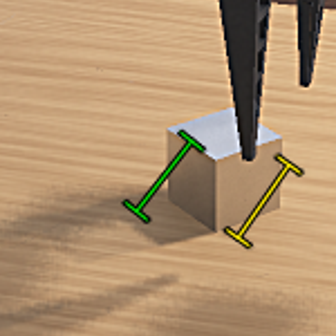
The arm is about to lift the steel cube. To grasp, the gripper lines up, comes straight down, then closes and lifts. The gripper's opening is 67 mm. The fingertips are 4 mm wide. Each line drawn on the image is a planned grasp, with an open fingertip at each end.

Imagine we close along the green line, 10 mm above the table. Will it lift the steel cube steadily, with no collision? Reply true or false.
false
